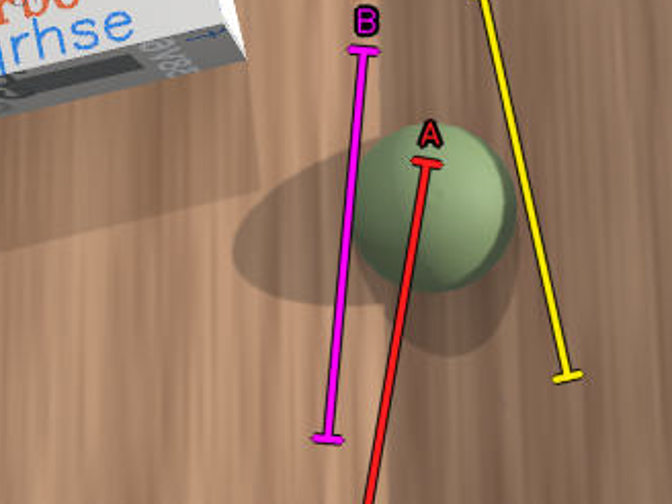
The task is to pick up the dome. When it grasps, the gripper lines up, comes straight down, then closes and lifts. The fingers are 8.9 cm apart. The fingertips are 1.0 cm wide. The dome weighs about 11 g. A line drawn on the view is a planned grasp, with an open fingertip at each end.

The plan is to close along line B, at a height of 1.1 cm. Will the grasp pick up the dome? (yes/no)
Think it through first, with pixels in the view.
Open fingertips: [327, 439] and [363, 50]
Way in: clear.
The fingers overlap it by 0.4 cm from their tips.
They only catch its edge, so the first finger pushes it aside.
Answer: no
